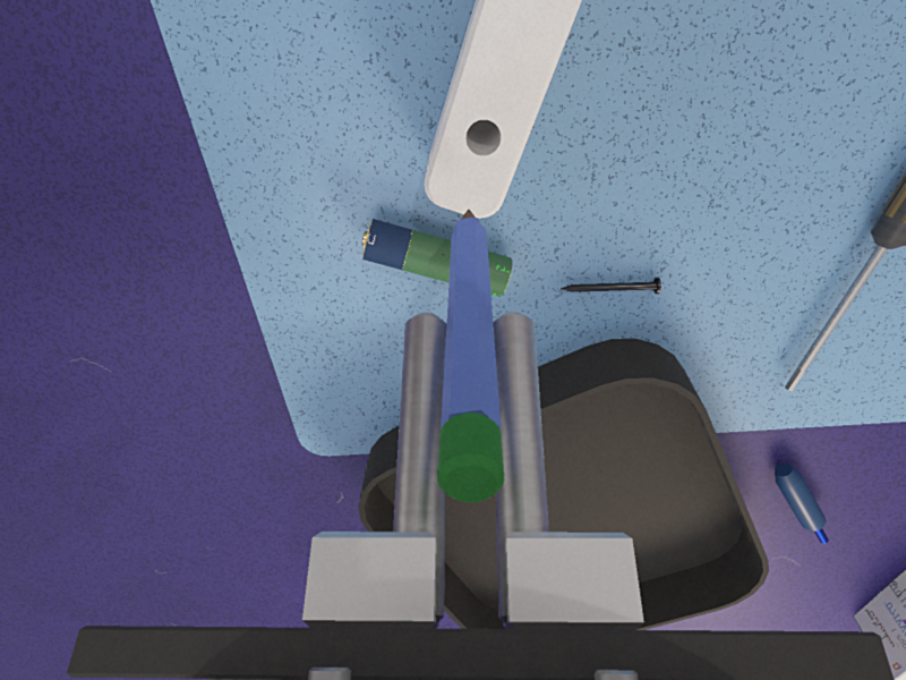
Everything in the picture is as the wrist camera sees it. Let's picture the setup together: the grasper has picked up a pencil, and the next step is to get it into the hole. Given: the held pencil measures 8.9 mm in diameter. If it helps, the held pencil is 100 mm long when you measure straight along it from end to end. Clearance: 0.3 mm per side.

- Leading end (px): (468, 210)
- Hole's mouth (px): (483, 138)
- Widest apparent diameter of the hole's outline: 37 px
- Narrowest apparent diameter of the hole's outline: 35 px
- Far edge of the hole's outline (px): (484, 156)
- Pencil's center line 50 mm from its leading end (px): (469, 298)

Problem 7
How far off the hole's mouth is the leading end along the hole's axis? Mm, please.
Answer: Can't tell exactly from nearly end-on: probably 0 to 11 mm. A look from the side would settle it.
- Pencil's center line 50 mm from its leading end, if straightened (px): (469, 298)
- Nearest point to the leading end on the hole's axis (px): (484, 143)
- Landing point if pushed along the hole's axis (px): (468, 202)

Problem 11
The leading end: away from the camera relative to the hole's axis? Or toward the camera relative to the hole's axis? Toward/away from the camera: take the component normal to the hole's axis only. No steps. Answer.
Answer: Away

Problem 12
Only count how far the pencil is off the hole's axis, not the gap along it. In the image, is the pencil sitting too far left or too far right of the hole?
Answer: Left
